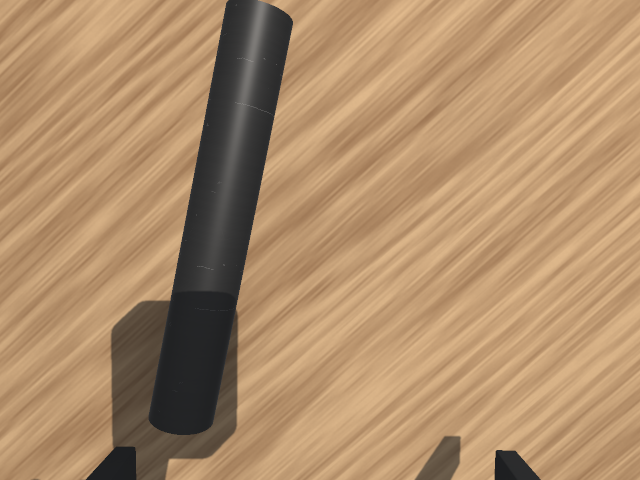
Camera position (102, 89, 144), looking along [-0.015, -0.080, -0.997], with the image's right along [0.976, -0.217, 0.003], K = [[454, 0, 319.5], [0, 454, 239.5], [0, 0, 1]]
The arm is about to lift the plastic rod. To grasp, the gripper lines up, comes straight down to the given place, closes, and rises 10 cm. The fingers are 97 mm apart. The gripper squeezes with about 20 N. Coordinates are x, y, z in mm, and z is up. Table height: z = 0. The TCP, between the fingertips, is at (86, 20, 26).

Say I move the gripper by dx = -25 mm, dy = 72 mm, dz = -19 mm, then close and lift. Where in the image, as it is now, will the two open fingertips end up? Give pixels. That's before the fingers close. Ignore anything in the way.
(19, 222) and (343, 226)

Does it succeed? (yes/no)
yes

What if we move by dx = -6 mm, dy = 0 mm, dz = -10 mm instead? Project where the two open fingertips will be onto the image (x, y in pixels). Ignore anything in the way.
(128, 448) and (459, 451)

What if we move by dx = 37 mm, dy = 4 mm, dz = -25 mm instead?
(273, 382) and (572, 385)
